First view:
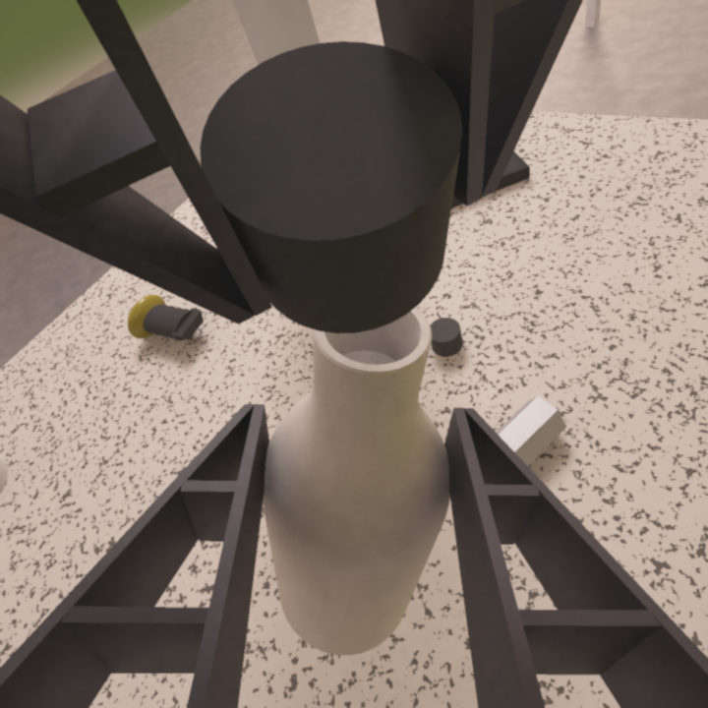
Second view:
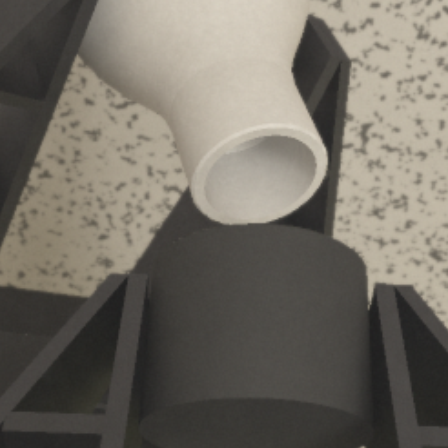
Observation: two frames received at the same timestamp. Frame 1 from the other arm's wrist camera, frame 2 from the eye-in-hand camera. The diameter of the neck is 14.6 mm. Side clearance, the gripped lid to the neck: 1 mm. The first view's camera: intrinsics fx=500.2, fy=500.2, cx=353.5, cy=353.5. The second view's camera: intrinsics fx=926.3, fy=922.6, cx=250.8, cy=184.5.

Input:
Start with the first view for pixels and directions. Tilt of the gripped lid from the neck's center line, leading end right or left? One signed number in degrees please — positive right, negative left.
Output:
6
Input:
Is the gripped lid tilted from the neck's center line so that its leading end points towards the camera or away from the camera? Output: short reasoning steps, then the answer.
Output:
If it were straight, the gripped lid would be seen about 55° from end-on
It's seen about 35° from end-on
Its back end leans 55 - 35 = 20° towards the camera, so its leading end points away from the camera
Answer: Away
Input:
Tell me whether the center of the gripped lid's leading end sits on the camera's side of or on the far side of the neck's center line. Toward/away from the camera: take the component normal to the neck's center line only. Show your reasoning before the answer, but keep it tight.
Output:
The first view: leading end at (347, 247), neck at (372, 328)
The second view: leading end at (259, 272), neck at (261, 178)
Let g be the gap along the axis, d the offset away from the first view's camera, and s the offset to the right in the first view
s ≈ -3.5 mm
In the first view it looks 7.9 mm out along the axis: 0.72 g + 0.7 d + 0.03 s = 7.9
In the second view it looks 8.0 mm out along the axis: 0.74 g - 0.44 d + 0.5 s = 8.0
Solving: g = 12.4 mm, d = -1.3 mm
Answer: Camera's side
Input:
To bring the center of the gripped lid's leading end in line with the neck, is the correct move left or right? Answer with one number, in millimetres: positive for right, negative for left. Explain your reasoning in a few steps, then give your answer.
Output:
Leading end at (347, 247), neck at (372, 328)
Gap along the axis ≈ 12.3 mm
Pushed straight on, it lands at (343, 332)
Its miss has a component of 28.8 px left
Scale that way ≈ 8.24 px/mm
Offset = 28.8 / 8.24 = 3.5 mm
Answer: 3.5
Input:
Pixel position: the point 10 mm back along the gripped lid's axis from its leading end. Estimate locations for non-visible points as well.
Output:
(336, 178)
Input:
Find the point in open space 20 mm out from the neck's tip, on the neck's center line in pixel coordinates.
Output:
(389, 173)
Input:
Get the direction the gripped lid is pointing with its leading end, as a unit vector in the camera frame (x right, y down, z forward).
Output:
[0.08, 0.39, 0.92]
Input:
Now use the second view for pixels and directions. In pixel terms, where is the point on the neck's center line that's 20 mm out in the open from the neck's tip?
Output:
(322, 336)
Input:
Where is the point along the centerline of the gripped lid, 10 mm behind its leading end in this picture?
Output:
(257, 376)
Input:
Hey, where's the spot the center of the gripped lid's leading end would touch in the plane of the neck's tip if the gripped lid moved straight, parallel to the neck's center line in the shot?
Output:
(226, 179)
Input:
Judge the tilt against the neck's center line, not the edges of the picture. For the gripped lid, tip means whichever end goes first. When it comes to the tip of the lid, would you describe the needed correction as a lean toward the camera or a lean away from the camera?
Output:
Away
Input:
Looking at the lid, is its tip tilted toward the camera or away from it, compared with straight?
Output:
toward
